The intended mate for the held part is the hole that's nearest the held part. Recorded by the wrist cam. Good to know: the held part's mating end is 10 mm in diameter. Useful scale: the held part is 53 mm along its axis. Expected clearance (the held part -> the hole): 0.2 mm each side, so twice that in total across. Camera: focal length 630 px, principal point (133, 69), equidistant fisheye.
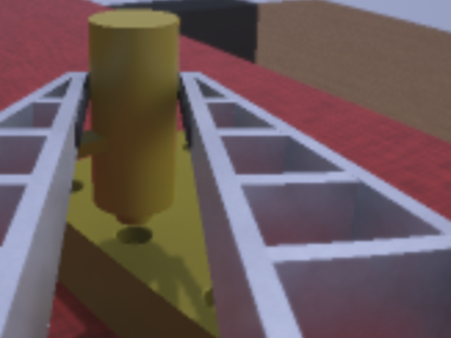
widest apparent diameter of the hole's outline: 36 px
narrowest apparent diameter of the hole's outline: 18 px
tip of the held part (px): (133, 216)

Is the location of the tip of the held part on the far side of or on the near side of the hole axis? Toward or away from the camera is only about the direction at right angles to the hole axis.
near side

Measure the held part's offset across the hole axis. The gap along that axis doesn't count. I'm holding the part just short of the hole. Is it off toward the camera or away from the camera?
It's off toward the camera.
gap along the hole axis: 11.1 mm
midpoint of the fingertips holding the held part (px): (133, 81)
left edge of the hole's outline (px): (116, 234)

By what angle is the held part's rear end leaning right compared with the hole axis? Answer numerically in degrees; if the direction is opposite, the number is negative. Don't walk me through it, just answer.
0
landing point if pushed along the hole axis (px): (133, 251)
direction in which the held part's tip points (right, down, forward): [0.00, 0.96, 0.28]
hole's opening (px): (134, 234)
